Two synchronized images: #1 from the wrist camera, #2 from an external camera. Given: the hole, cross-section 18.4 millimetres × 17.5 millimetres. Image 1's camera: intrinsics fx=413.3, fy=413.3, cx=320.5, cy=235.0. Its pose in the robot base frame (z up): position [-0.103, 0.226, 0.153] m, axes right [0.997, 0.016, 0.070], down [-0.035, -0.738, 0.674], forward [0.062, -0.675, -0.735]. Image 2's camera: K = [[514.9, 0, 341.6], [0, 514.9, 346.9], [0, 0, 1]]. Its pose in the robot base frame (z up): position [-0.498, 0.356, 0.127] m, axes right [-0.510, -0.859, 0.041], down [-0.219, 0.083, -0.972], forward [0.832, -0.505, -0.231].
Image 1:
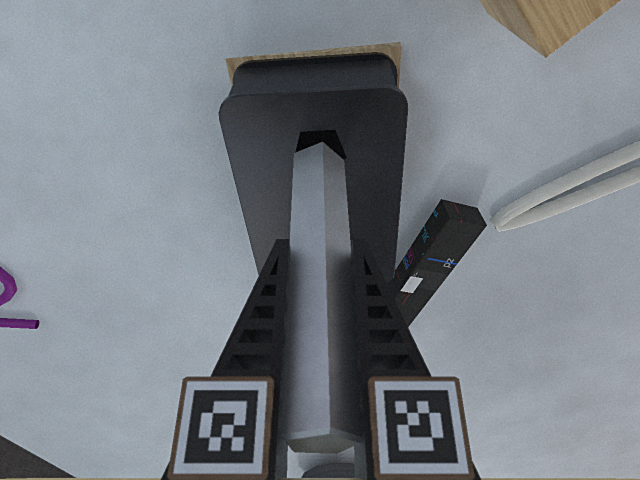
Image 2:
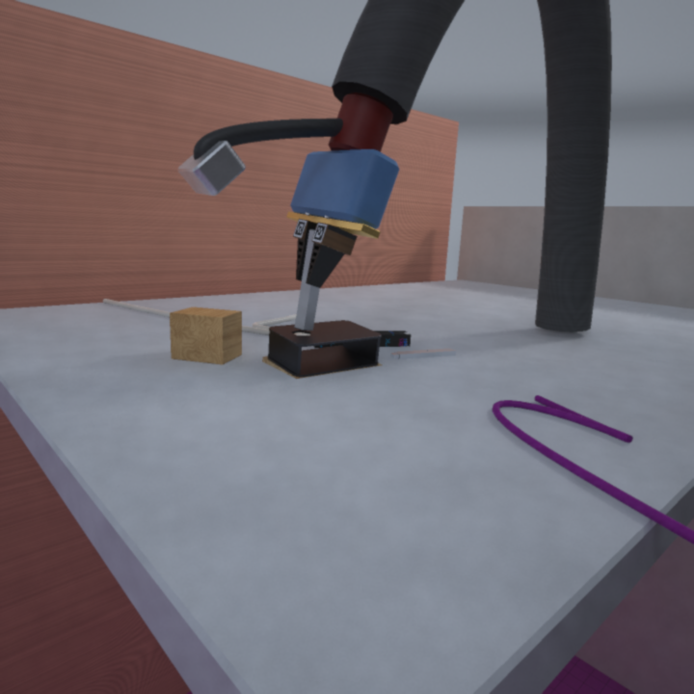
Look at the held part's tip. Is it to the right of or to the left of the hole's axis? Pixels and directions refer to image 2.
Right
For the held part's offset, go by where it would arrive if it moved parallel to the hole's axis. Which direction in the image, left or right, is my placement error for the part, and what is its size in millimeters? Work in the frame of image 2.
Right, 1.4 mm
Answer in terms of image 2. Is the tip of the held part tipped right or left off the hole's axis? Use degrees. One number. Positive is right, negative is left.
-5
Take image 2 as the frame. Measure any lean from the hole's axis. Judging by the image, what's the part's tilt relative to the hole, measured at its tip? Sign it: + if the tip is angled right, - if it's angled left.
-5°
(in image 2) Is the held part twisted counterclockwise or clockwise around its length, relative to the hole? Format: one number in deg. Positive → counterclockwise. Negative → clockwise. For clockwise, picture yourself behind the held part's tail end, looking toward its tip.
+22
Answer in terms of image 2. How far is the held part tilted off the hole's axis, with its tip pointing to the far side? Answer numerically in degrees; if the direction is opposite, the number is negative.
-4
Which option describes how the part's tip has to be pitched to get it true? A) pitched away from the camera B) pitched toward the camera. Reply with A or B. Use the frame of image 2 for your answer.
A
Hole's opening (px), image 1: (319, 151)
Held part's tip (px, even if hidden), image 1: (317, 161)
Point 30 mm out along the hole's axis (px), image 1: (318, 207)
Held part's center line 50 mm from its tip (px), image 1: (319, 288)
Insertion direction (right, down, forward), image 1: [0.01, -0.68, 0.73]
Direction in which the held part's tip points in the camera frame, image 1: [-0.01, -0.76, 0.65]
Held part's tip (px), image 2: (303, 328)
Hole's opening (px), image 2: (301, 333)
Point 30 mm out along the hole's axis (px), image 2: (303, 300)
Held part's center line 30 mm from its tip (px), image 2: (308, 295)
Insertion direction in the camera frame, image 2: [-0.09, 0.95, 0.29]
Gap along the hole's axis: 3.9 mm
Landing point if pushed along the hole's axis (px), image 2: (303, 333)
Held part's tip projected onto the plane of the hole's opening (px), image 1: (317, 155)
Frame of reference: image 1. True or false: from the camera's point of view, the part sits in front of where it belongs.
False
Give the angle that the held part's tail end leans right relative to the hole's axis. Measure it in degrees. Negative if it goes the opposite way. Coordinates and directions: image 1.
+1
